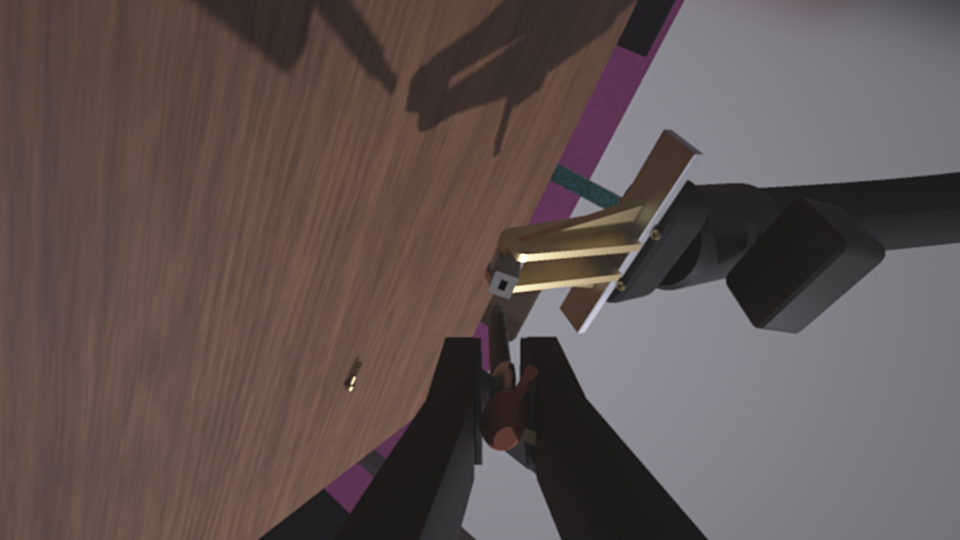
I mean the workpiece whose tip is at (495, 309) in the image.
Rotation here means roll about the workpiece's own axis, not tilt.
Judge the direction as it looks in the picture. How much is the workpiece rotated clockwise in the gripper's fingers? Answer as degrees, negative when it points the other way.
+26
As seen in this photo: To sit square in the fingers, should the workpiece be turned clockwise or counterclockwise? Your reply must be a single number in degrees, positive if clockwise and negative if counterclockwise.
-26
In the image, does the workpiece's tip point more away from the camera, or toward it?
Away
